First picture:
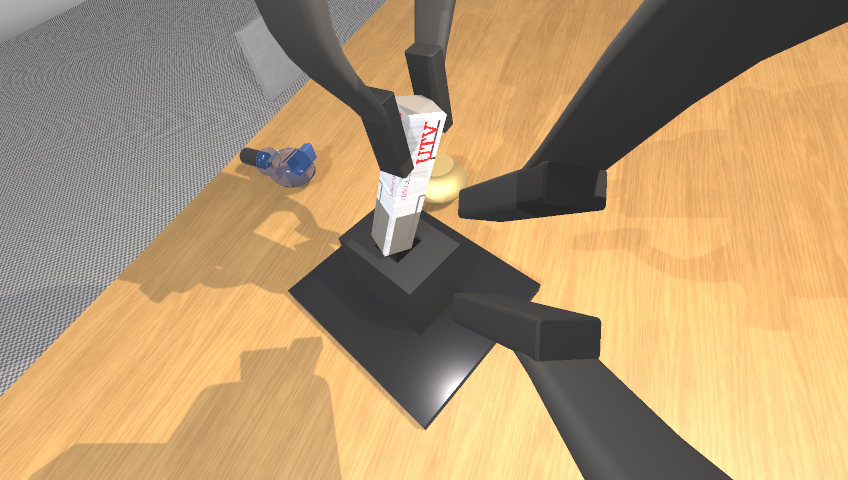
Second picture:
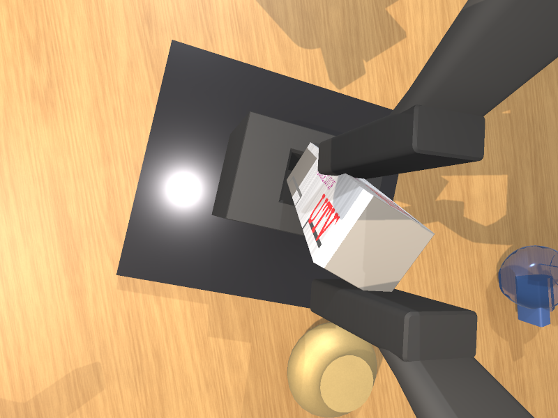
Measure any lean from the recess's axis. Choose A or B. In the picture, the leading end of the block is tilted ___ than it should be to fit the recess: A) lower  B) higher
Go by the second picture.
B

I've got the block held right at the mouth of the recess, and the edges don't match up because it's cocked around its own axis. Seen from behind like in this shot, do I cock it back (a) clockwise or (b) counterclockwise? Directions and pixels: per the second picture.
b

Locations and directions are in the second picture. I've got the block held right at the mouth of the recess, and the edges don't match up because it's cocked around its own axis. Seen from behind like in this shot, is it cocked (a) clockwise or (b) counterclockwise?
a

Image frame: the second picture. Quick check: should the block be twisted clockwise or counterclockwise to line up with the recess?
counterclockwise

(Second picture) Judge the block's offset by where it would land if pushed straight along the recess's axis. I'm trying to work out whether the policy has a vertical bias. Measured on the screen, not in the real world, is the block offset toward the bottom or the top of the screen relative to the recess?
Top

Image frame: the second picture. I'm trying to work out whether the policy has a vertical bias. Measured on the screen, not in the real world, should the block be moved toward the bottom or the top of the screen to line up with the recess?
Bottom

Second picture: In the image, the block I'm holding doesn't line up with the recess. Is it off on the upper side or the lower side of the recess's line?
upper

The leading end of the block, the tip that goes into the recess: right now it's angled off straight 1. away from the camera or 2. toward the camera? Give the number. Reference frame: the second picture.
1

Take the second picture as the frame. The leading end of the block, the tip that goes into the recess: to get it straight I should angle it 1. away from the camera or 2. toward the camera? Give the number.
2

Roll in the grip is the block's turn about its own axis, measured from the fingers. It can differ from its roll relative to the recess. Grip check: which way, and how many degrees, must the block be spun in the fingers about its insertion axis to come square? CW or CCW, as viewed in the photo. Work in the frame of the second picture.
CCW 28°

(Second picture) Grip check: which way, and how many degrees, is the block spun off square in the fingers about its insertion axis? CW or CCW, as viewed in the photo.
CW 28°

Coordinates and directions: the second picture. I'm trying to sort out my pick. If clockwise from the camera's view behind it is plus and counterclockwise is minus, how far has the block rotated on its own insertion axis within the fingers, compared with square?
28°

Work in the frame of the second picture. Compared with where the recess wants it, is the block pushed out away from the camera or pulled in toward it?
Pushed out
